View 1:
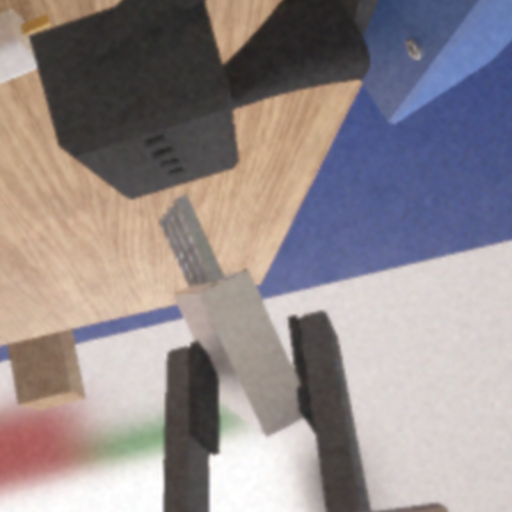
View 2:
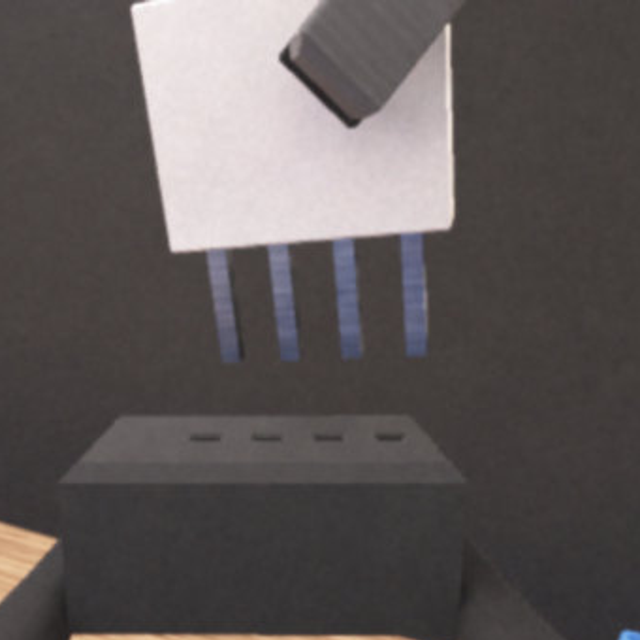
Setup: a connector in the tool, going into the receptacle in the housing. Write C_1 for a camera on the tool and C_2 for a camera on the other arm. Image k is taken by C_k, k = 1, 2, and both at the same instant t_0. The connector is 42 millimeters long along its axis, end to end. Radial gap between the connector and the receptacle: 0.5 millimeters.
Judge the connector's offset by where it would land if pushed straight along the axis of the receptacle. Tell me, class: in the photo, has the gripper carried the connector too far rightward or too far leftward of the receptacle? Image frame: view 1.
It has carried it too far leftward.
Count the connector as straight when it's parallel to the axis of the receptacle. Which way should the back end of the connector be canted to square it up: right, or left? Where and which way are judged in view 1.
It should be canted left.
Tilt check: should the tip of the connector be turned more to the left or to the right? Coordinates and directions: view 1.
right
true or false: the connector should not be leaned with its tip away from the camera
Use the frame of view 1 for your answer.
false
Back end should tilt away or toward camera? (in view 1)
toward
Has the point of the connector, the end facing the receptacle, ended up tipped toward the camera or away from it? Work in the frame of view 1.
Toward the camera
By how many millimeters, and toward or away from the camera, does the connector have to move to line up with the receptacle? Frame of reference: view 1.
2.8 mm away from the camera.
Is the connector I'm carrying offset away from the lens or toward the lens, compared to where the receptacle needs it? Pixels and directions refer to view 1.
It's offset toward the lens.
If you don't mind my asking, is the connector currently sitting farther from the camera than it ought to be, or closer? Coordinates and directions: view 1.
closer
